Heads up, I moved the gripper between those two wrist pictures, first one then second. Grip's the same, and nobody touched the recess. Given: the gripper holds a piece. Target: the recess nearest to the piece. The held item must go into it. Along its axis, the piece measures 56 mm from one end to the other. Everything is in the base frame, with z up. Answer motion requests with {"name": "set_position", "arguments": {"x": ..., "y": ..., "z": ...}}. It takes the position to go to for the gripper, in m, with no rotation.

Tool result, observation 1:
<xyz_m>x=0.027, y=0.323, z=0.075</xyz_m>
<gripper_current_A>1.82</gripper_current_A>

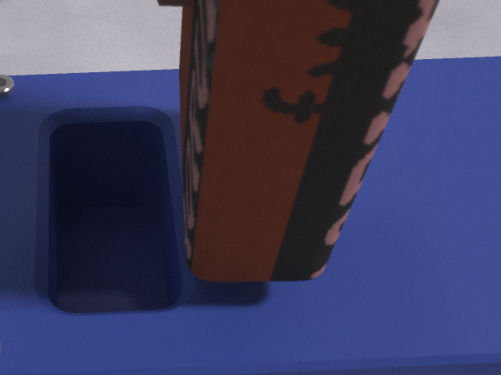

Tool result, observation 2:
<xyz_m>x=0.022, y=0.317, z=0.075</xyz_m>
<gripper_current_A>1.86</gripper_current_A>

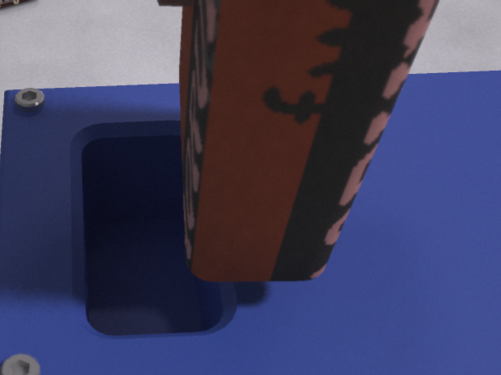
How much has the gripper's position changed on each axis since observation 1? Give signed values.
x=-0.005, y=-0.006, z=0.000
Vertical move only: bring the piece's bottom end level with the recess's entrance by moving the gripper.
{"name": "set_position", "arguments": {"x": 0.022, "y": 0.317, "z": 0.062}}
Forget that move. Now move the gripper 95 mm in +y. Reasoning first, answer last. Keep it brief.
Now at x=0.022, y=0.317, z=0.075
Move by x=0.000, y=0.095, z=0.000
x: 0.022 + 0.000 = 0.022
y: 0.317 + 0.095 = 0.412
z: 0.075 + 0.000 = 0.075
=> {"name": "set_position", "arguments": {"x": 0.022, "y": 0.412, "z": 0.075}}
